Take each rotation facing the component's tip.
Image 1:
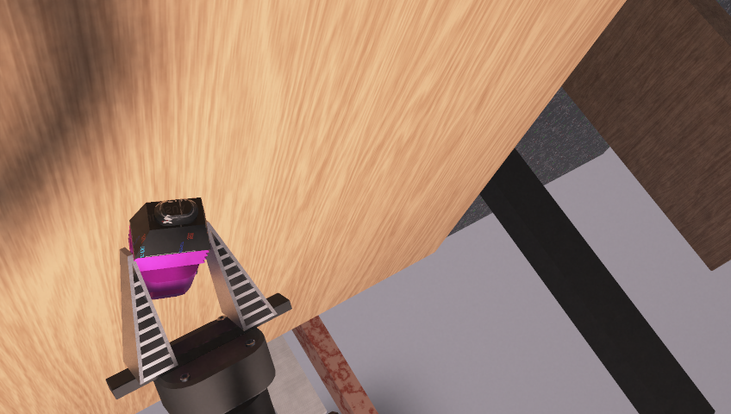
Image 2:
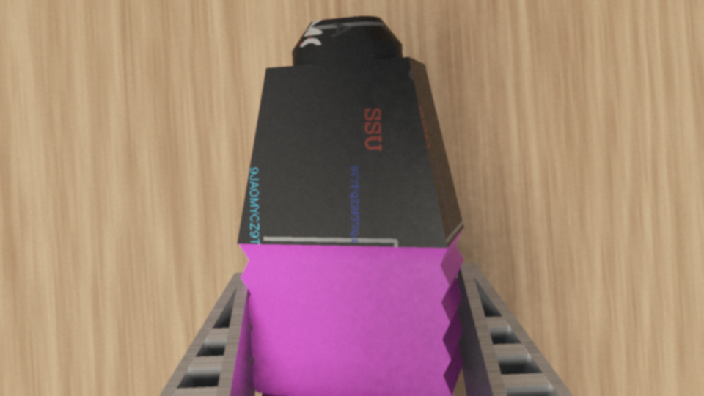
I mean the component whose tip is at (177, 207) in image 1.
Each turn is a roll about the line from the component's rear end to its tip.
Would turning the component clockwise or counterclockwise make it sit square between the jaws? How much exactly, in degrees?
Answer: 18° counterclockwise
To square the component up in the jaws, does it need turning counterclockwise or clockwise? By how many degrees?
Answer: 18° counterclockwise
